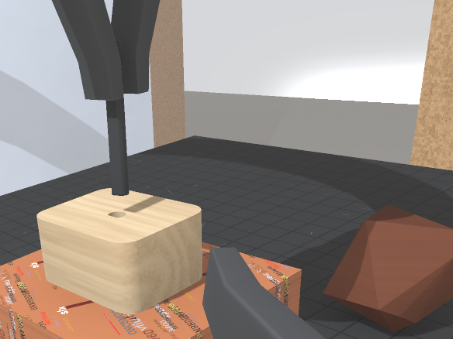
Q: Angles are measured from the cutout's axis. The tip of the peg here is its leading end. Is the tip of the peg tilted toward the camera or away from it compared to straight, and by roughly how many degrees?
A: Toward the camera, 11°
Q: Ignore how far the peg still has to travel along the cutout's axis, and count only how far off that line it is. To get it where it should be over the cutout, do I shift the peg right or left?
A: left
